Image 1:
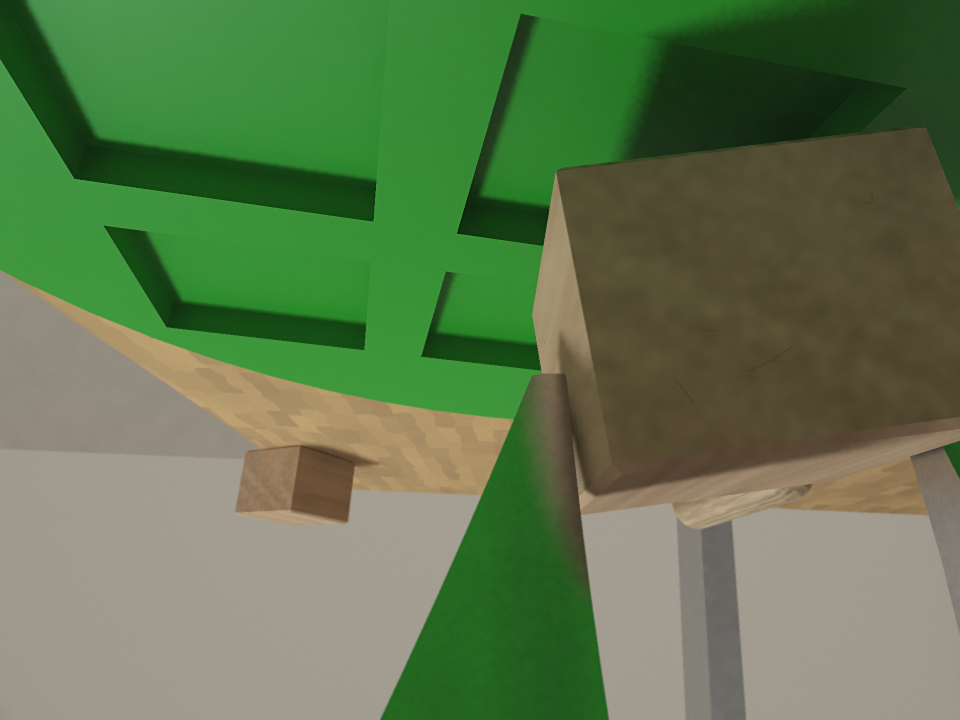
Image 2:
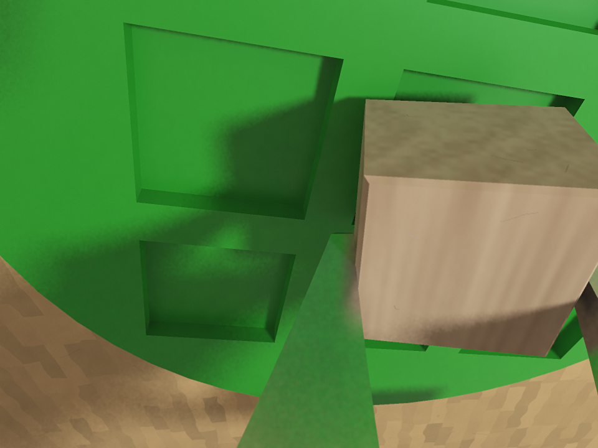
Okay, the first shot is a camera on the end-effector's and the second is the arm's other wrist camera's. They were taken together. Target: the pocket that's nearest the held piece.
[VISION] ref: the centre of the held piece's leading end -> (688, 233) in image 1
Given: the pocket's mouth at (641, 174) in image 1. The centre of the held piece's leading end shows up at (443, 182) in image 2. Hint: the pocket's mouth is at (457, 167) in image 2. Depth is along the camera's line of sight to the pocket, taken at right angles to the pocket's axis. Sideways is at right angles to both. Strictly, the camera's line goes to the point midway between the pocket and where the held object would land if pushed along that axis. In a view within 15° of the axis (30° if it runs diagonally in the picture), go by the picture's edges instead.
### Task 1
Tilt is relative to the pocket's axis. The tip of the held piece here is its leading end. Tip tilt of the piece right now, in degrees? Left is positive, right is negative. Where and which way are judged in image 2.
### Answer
-7°

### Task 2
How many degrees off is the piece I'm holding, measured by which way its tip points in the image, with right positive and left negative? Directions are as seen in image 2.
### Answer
7°

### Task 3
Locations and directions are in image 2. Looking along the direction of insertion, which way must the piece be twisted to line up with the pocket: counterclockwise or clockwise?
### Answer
clockwise

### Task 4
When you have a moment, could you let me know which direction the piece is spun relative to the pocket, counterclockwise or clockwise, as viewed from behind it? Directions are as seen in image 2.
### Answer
Counterclockwise

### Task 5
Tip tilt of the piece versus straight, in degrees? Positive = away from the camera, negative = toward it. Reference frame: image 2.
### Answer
+8°

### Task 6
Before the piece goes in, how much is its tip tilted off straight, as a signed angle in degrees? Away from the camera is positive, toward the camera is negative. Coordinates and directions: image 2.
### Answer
+8°

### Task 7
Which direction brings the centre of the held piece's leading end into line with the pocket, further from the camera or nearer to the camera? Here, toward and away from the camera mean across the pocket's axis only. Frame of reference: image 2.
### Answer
Further

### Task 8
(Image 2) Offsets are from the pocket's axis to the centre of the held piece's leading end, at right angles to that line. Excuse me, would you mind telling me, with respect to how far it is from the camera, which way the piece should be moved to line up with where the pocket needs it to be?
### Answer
Farther from the camera

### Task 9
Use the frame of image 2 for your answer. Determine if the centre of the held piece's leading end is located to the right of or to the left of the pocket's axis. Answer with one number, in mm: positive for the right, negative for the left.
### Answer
-4.5
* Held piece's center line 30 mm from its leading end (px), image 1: (743, 450)
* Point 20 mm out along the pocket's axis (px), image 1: (645, 305)
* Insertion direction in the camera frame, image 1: [0.06, -0.93, 0.35]
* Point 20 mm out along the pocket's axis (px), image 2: (487, 216)
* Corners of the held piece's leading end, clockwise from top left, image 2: (369, 101), (556, 109), (504, 249), (356, 238)
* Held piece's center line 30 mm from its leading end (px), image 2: (464, 267)
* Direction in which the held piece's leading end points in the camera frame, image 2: [0.13, -0.61, 0.78]
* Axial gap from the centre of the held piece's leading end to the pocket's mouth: 8.2 mm
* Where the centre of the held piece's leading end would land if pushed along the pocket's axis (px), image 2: (433, 164)
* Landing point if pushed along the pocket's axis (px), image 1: (685, 182)

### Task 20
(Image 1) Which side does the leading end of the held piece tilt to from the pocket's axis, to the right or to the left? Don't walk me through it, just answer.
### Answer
Left

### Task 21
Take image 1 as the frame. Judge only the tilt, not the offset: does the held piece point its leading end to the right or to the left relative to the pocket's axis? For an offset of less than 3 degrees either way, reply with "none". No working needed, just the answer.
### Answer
Left
